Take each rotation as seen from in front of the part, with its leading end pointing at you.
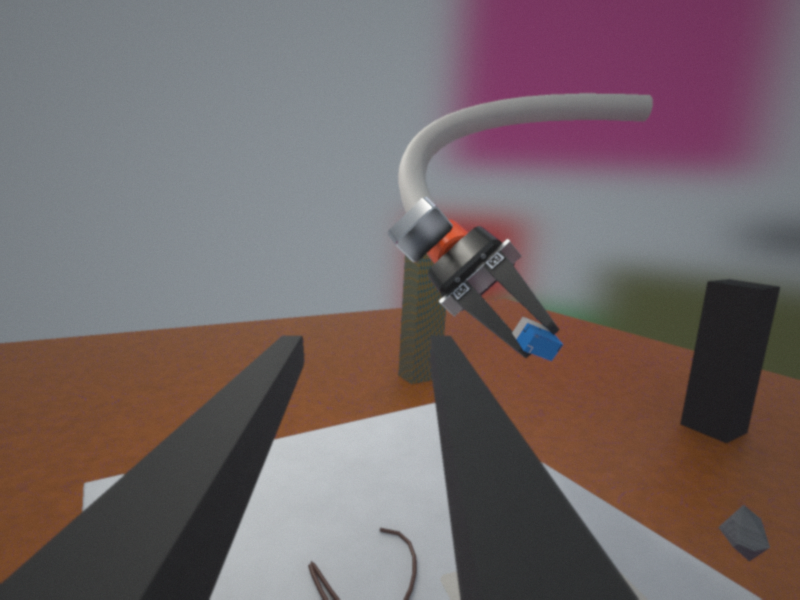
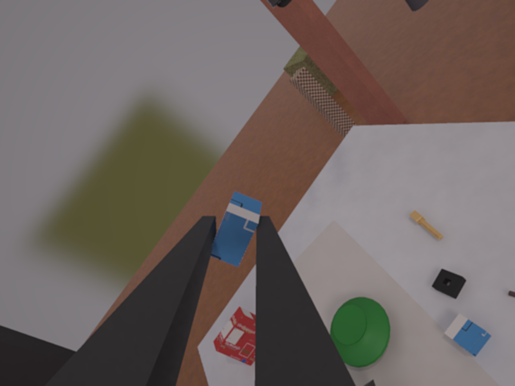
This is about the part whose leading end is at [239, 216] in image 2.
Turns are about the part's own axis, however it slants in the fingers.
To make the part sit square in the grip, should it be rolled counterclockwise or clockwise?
Clockwise
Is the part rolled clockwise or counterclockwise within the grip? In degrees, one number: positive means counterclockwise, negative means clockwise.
22
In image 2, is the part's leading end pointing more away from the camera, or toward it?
Away
